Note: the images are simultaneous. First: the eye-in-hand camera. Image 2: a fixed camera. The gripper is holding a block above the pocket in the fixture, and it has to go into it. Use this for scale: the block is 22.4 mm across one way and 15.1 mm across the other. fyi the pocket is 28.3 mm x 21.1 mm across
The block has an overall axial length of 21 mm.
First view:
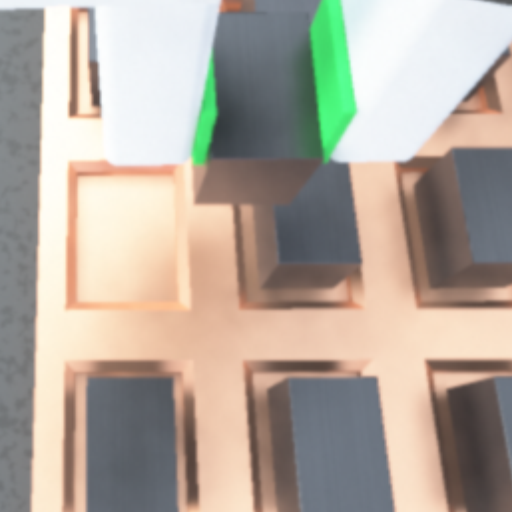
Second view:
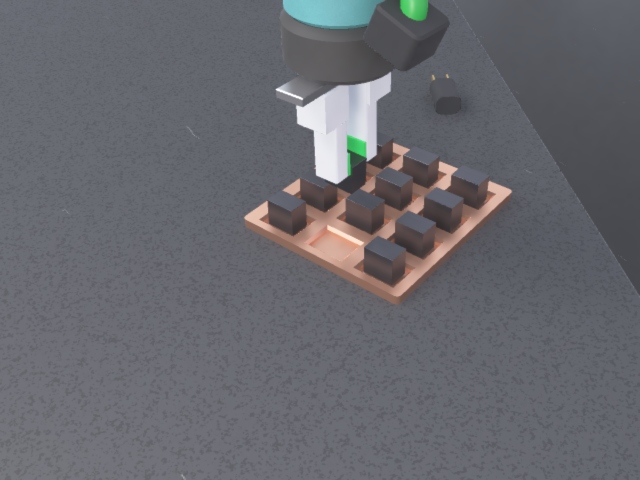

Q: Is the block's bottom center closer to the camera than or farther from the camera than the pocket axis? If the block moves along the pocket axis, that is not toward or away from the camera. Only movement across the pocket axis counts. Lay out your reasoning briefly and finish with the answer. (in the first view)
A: The first view: bottom at (236, 139), pocket at (126, 231)
The second view: bottom at (345, 183), pocket at (334, 242)
Let g be the gap along the axis, d the offset away from the first view's camera, and s the offset to the right in the first view
s ≈ 16.4 mm
In the first view it looks 15.6 mm out along the axis: 0.28 g + 0.94 d - 0.17 s = 15.6
In the second view it looks 39.5 mm out along the axis: 0.78 g + 0.5 d + 0.39 s = 39.5
Solving: g = 37.0 mm, d = 8.6 mm
So: farther
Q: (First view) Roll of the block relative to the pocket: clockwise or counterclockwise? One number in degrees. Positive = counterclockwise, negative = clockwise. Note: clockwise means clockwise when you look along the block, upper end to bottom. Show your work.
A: Across its bottom, its midline runs from (190, 139) to (282, 139)
Matched to the pocket, that would run from (190, 139) to (282, 139)
So it's rolled about 0°
So: 0
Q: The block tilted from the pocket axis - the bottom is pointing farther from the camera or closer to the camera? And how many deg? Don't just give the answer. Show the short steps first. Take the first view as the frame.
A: If it were straight, the block would be seen about 25° from end-on
It's seen about 24° from end-on
Its upper end leans 25 - 24 = 1° closer to the camera, so its bottom points farther from the camera
So: farther, 1°
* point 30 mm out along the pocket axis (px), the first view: (127, 181)
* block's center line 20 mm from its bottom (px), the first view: (259, 86)
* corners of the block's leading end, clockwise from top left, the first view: (187, 77), (277, 77), (288, 205), (193, 205)
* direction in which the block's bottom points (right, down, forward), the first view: [0.01, 0.35, 0.94]
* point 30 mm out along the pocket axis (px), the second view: (333, 207)
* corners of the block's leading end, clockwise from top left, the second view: (324, 181), (338, 172), (365, 184), (351, 194)
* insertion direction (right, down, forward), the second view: [0.02, 0.78, 0.63]
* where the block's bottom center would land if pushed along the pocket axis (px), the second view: (345, 227)
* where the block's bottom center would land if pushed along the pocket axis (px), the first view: (211, 210)
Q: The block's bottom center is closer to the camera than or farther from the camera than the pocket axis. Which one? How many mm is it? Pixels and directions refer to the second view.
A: farther, 16.7 mm
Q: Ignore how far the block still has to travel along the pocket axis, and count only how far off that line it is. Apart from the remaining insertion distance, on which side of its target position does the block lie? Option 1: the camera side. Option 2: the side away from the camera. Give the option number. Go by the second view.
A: 2
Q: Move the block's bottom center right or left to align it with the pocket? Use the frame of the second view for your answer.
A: left
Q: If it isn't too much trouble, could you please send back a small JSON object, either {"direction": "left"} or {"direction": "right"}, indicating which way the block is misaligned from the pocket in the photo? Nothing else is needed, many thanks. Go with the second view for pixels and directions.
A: {"direction": "right"}
